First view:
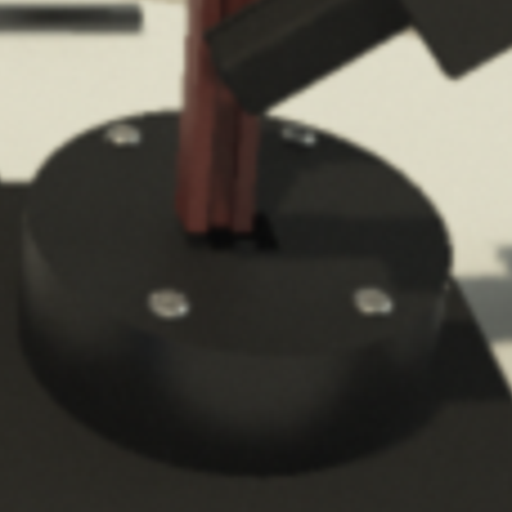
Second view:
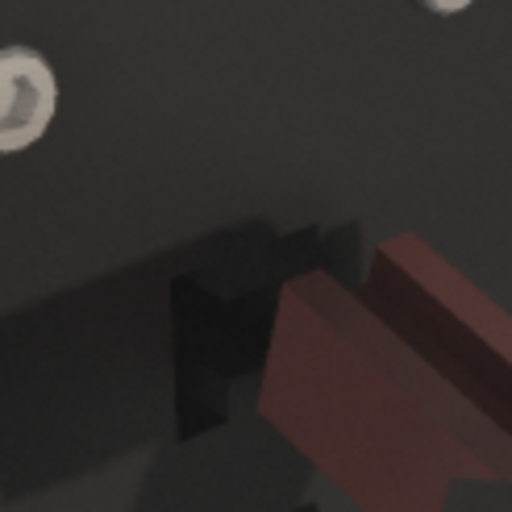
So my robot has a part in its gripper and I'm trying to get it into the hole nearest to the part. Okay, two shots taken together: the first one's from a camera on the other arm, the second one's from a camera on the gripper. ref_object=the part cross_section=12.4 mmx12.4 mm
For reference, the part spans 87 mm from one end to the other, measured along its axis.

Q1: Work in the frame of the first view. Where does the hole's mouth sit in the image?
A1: (239, 231)

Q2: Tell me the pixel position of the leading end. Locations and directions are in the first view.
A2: (212, 219)

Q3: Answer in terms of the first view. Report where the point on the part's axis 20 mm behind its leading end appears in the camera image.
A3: (218, 121)

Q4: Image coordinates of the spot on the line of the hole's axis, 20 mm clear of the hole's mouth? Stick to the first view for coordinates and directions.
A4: (251, 145)

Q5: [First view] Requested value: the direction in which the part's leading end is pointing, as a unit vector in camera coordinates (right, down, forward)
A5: [-0.04, 0.97, 0.22]

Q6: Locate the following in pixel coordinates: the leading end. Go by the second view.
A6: (334, 320)

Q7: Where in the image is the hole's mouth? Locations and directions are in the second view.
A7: (248, 332)

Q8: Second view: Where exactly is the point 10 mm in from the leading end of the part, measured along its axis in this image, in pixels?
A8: (423, 401)

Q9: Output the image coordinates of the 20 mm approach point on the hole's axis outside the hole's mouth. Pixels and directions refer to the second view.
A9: (437, 443)

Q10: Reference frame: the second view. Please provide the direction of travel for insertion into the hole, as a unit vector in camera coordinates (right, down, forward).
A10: [-0.74, -0.41, 0.53]

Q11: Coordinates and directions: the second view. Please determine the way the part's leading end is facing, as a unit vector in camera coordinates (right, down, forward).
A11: [-0.70, -0.61, 0.38]

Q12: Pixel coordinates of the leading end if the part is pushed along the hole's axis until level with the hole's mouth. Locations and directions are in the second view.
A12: (307, 305)

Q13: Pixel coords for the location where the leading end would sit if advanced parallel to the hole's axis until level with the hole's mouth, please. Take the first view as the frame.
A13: (211, 232)

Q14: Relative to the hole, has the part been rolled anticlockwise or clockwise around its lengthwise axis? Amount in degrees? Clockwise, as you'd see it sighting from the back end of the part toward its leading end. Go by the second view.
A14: 0°

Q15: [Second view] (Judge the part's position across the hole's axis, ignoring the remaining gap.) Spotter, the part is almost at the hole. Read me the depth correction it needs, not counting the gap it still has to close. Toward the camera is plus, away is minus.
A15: +4 mm

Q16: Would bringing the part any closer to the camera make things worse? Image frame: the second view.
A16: No

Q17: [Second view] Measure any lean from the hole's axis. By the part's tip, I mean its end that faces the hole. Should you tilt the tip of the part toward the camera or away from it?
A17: away

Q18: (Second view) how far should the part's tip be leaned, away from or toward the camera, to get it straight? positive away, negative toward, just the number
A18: +10°

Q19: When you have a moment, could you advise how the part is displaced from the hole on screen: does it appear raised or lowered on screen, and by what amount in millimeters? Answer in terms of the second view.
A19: Raised, 4 mm

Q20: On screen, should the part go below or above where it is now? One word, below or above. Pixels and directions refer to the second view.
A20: below

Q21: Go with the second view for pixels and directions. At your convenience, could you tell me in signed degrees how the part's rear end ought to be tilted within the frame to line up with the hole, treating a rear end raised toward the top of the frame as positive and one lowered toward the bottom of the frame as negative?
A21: +11°

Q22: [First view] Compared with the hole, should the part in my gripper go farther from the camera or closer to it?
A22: It should go farther from the camera.

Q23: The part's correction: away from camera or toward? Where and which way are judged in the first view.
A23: Away from the camera.

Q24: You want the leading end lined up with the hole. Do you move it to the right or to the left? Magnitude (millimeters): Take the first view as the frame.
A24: 5 mm right
